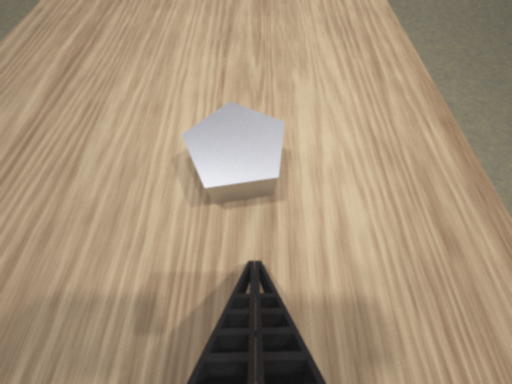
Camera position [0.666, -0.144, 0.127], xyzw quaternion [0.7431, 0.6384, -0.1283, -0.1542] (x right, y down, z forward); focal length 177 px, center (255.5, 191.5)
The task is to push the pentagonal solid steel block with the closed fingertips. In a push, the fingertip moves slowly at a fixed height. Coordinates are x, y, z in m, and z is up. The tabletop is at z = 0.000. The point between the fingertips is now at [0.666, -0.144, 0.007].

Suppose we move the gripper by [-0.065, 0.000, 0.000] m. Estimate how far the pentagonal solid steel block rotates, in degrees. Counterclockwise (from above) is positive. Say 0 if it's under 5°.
0

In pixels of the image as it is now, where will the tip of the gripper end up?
[242, 176]

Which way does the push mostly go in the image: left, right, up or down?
up

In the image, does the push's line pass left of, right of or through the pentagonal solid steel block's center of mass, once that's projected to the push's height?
Through it
